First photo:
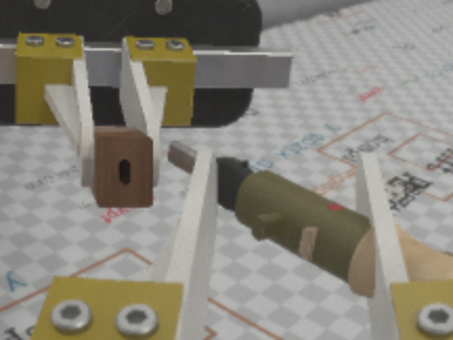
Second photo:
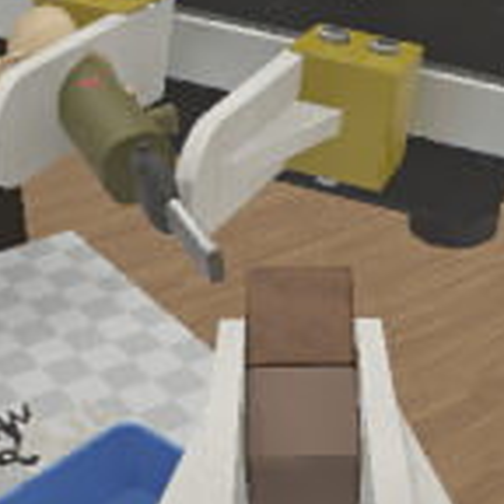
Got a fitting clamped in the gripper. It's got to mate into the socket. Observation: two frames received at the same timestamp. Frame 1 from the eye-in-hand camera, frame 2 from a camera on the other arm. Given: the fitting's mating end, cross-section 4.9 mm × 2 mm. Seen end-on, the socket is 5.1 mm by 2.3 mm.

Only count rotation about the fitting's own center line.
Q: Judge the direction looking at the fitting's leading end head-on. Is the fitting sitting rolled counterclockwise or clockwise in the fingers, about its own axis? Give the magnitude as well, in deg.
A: counterclockwise, 13.0°
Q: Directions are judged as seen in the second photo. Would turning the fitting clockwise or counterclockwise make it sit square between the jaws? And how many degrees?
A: clockwise, 13.0°
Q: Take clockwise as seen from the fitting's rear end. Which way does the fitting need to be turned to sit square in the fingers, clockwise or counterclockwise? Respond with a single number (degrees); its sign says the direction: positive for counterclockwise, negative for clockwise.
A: 13.0
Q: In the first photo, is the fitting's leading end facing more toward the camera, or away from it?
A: away
